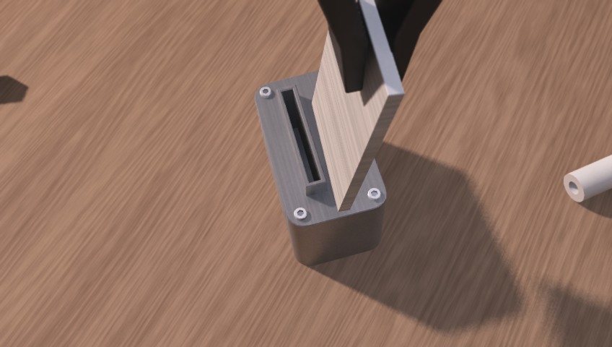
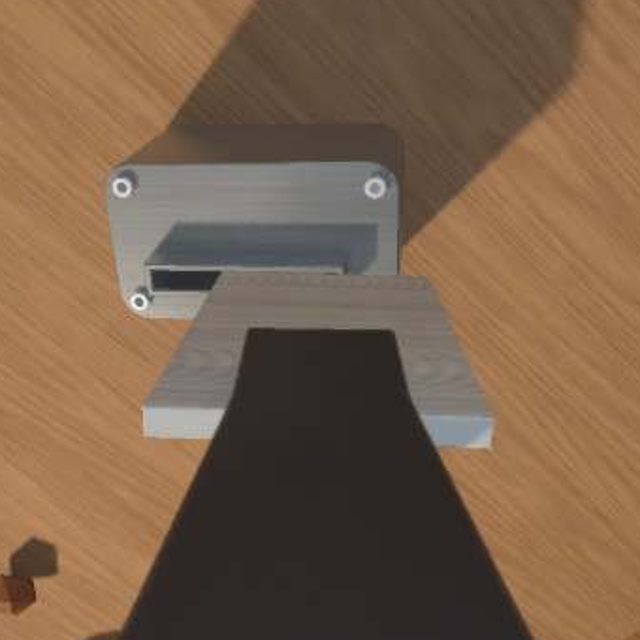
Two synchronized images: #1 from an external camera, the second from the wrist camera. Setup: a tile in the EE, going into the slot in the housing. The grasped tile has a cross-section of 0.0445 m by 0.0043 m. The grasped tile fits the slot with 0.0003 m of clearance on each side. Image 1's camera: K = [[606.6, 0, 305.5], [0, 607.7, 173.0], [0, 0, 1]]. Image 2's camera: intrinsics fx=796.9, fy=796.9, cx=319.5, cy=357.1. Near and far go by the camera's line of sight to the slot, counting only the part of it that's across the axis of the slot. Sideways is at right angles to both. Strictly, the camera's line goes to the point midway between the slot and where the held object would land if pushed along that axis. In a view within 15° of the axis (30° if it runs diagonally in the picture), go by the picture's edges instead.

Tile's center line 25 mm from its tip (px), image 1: (341, 120)
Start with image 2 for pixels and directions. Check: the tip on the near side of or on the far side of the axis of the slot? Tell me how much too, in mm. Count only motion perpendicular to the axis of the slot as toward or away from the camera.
Near side, 15.0 mm
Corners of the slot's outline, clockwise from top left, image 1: (281, 91), (292, 88), (321, 179), (308, 182)
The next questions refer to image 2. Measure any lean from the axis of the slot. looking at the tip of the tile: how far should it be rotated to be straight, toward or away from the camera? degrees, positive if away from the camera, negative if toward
-10°
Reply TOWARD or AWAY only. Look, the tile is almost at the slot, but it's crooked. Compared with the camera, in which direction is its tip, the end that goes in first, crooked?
AWAY
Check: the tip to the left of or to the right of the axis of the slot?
Right
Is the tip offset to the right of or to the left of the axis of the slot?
Right
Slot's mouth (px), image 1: (300, 133)
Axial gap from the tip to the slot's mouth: 15.4 mm
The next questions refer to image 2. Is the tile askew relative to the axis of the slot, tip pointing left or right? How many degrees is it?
Left, 2 deg
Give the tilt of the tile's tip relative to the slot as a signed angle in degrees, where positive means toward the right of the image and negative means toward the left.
-2°
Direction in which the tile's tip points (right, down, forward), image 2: [0.02, -0.33, 0.94]
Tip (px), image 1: (329, 154)
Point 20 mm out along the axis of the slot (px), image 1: (296, 104)
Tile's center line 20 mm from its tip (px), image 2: (324, 308)
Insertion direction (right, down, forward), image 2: [0.12, -0.46, 0.88]
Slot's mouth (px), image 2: (243, 281)
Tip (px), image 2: (325, 282)
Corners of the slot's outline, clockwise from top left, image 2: (151, 270), (336, 273), (336, 293), (153, 289)
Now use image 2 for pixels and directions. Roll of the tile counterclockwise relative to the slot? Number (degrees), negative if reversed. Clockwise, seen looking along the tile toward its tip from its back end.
-3
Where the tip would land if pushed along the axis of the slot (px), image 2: (333, 257)
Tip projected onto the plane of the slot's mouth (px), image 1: (330, 175)
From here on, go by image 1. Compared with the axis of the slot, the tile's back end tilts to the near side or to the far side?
Near side
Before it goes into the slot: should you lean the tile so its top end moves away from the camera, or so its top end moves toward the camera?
away
